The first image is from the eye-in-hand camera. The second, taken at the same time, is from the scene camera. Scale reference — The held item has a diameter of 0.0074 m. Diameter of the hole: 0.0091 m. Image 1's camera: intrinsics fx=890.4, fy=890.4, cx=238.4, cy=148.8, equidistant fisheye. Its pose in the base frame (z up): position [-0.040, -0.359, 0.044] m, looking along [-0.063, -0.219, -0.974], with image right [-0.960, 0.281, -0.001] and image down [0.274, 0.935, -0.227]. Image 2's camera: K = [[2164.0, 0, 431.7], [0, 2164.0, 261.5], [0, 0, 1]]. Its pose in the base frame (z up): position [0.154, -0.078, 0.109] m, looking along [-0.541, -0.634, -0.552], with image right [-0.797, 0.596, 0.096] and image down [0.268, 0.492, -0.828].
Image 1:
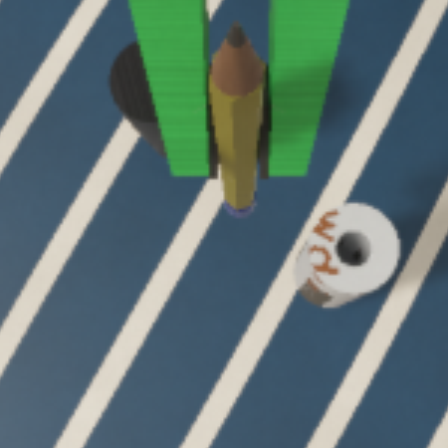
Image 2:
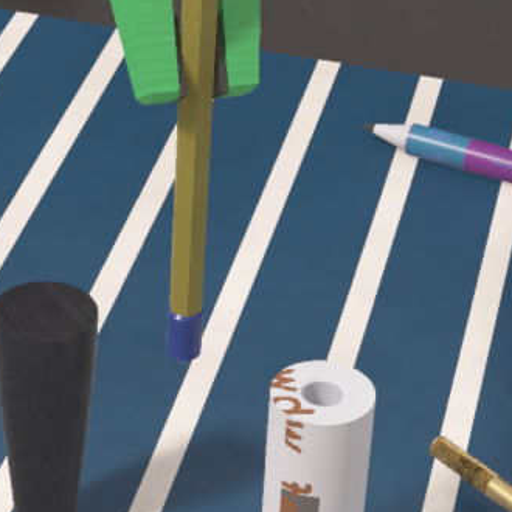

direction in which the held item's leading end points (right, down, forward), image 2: [-0.10, 0.81, 0.57]
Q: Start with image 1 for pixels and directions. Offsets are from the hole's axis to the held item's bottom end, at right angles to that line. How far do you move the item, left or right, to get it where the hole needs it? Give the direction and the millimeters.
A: 29 mm right
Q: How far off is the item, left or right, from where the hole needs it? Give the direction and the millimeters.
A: 29 mm left
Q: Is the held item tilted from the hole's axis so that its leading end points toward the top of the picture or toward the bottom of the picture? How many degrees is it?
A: 1 deg up
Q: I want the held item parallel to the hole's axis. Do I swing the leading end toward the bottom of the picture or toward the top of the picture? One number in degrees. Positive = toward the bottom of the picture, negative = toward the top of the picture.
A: 1
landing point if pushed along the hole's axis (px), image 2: (182, 382)
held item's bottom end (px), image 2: (183, 354)
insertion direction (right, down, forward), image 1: [0.00, 0.23, 0.97]
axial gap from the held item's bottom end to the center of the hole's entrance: 8 mm
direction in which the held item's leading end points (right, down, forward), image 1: [0.00, 0.20, 0.98]
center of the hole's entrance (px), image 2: (323, 392)
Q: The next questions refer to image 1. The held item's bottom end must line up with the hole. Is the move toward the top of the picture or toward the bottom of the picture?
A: down
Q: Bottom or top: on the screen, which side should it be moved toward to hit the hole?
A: bottom
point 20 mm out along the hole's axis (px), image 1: (365, 237)
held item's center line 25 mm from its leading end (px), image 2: (187, 259)
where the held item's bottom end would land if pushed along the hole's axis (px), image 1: (239, 208)
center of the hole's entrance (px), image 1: (354, 248)
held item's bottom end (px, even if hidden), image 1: (239, 203)
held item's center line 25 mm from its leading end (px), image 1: (239, 186)
